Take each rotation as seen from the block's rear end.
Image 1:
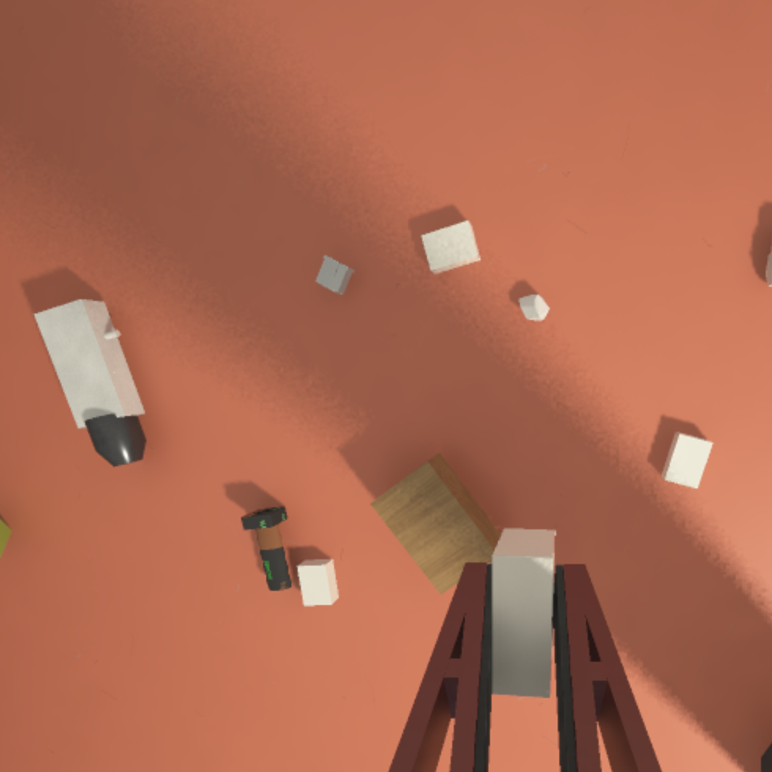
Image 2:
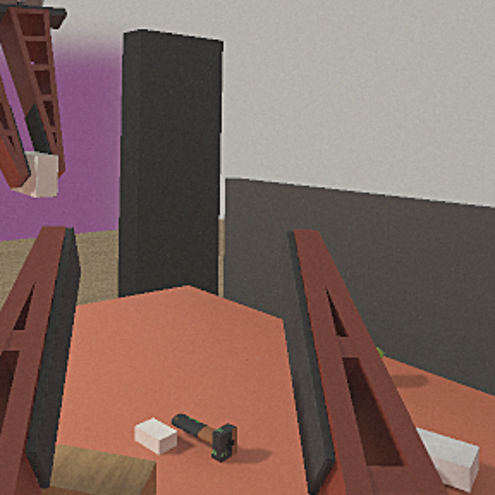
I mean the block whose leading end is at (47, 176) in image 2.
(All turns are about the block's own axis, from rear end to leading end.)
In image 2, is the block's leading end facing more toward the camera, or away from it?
Toward
